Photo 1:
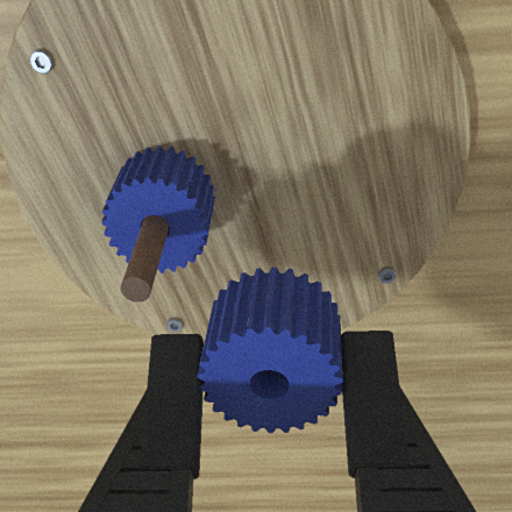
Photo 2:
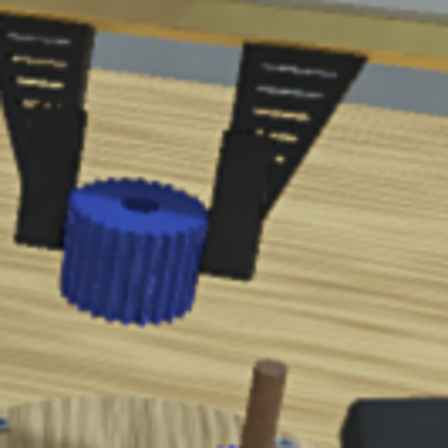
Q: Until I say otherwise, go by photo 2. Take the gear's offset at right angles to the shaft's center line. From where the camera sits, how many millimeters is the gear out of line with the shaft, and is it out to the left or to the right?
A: 29.8 mm, to the left
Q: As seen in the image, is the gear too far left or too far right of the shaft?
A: Too far left
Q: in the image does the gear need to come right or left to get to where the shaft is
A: right
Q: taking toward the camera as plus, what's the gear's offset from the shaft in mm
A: -6.7 mm
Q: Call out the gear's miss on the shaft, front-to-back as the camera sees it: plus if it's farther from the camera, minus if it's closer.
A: +6.7 mm
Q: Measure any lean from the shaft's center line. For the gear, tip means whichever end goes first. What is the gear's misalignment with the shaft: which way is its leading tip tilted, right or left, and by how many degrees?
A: Left, 2 degrees
